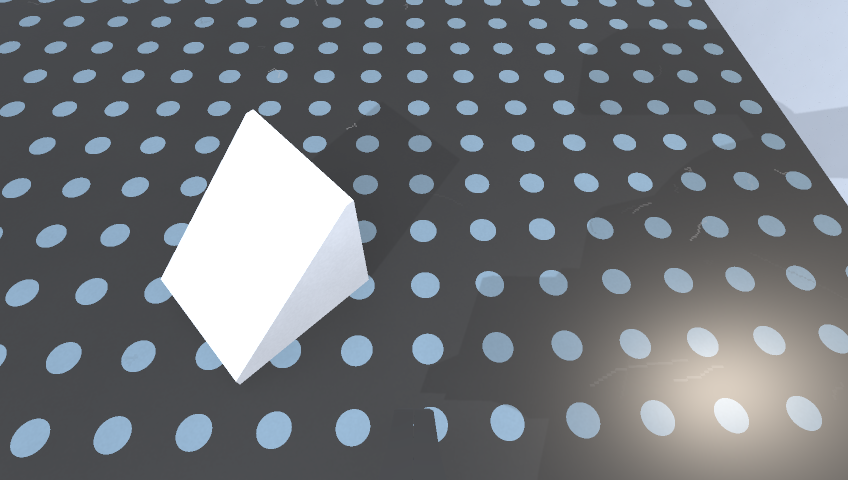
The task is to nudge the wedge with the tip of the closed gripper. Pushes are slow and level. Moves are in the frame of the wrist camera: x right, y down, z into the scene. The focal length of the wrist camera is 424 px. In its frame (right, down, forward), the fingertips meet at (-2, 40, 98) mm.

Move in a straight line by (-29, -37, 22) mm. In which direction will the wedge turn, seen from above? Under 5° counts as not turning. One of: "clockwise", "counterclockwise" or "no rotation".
counterclockwise

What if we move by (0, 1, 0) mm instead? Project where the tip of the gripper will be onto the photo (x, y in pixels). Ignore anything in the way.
(413, 420)
